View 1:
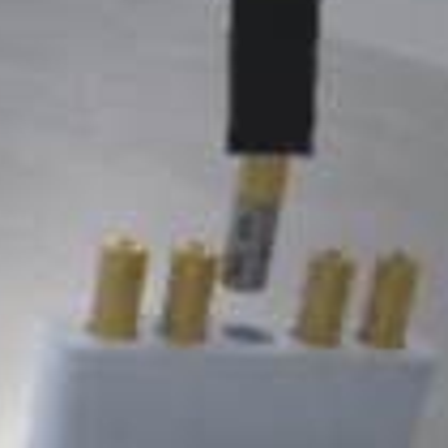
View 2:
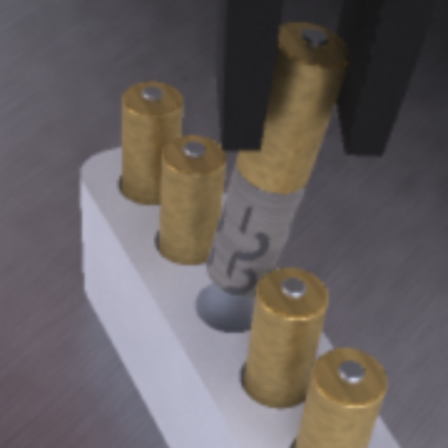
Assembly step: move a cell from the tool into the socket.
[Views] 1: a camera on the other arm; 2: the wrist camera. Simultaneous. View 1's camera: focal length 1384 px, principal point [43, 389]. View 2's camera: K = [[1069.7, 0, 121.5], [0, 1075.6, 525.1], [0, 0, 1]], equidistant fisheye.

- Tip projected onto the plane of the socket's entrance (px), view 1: [232, 331]
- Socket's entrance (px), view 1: [249, 334]
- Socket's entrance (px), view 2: [230, 306]
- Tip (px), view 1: [242, 283]
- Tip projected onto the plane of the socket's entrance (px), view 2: [232, 323]
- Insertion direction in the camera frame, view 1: [-0.13, 0.91, 0.40]
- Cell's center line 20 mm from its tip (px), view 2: [269, 178]
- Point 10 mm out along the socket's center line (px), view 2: [235, 264]
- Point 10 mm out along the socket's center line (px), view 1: [257, 293]
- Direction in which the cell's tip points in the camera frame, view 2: [-0.14, 0.50, 0.86]
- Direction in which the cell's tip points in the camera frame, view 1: [-0.09, 0.85, 0.52]
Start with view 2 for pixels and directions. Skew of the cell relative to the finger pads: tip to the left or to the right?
Left
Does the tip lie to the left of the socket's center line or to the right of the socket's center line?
Right
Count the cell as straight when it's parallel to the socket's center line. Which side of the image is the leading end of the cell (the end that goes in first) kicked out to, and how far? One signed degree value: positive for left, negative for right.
8°
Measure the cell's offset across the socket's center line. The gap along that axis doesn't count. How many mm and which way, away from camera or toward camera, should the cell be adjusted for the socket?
4 mm away from the camera.
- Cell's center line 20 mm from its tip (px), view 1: [257, 201]
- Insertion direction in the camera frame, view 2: [0.00, 0.51, 0.86]
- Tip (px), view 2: [238, 273]
